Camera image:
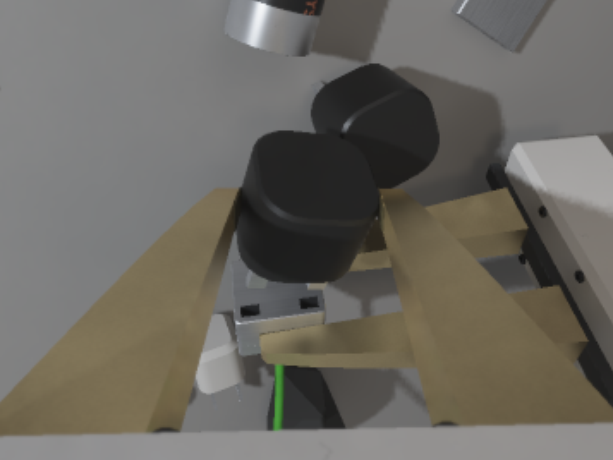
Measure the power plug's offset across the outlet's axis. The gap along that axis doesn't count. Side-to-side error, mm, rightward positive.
2 mm

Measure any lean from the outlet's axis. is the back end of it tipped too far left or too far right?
right
